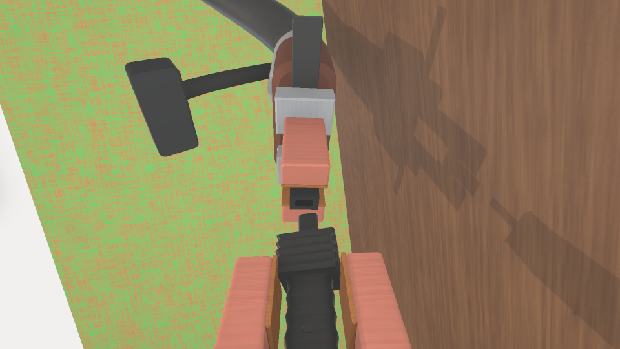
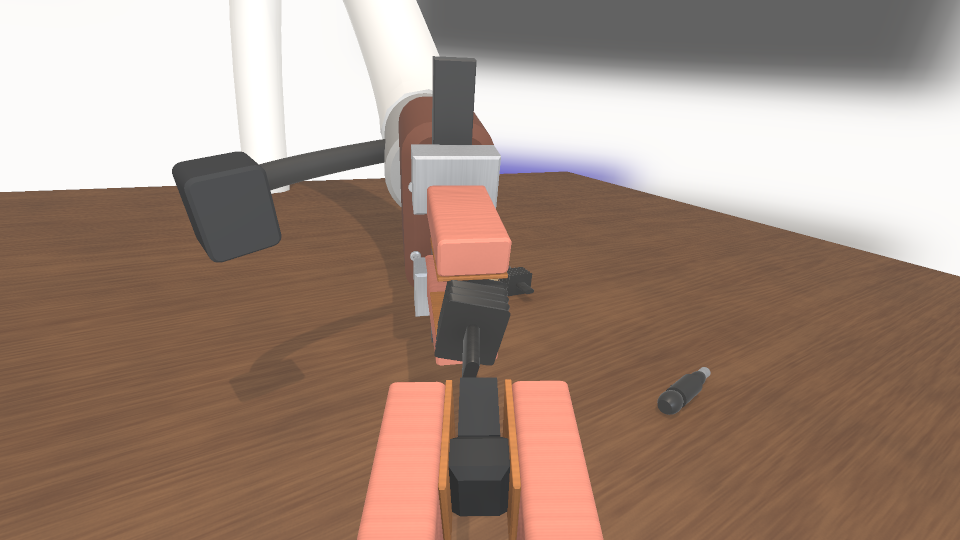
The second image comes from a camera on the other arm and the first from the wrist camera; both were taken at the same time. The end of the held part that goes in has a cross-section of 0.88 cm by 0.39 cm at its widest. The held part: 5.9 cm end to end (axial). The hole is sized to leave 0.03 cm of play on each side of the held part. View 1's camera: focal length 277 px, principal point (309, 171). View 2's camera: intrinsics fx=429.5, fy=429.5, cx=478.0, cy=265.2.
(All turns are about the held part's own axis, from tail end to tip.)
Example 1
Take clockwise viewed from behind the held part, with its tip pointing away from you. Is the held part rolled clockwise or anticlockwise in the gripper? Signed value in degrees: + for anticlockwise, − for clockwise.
+9
